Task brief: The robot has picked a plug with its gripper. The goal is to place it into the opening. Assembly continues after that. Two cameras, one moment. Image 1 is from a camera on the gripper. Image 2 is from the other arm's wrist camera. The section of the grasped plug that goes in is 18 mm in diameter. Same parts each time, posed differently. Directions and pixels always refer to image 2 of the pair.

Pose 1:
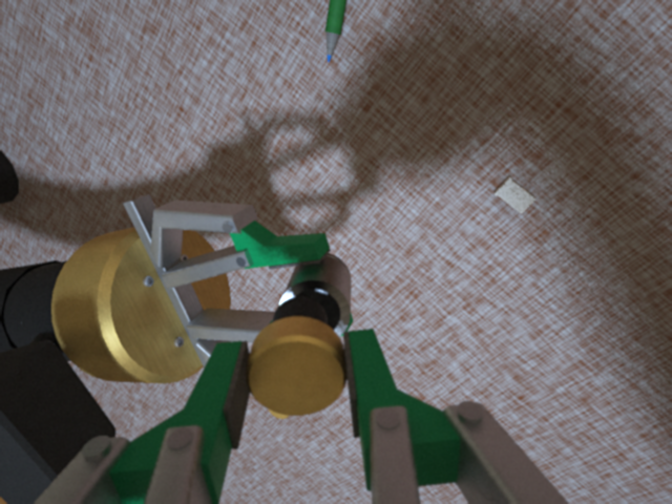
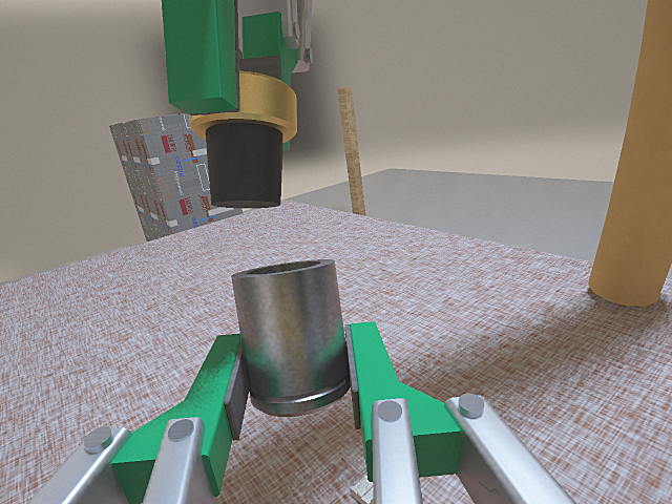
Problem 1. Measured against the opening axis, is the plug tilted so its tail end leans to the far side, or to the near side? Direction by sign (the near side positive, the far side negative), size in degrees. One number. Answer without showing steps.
-3
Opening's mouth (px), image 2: [283, 267]
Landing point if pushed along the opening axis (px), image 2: [256, 271]

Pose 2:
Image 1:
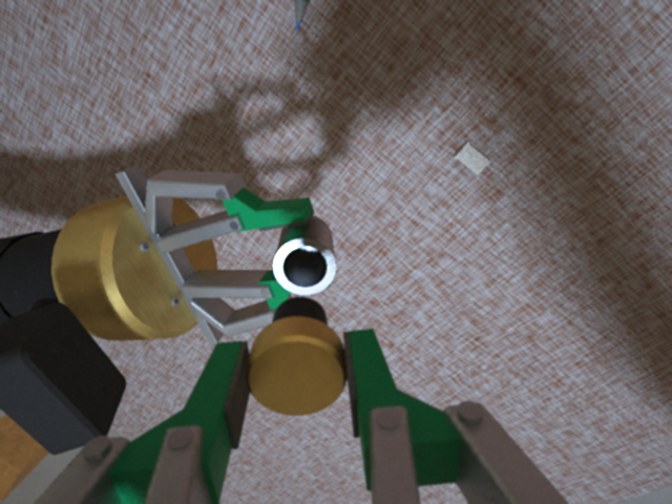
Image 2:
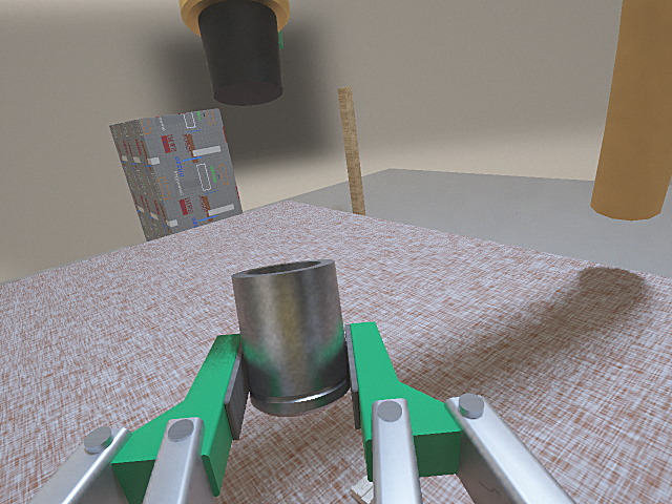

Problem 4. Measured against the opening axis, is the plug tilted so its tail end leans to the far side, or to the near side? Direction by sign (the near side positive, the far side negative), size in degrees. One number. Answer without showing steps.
0
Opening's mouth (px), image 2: [283, 267]
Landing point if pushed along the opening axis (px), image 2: [274, 268]
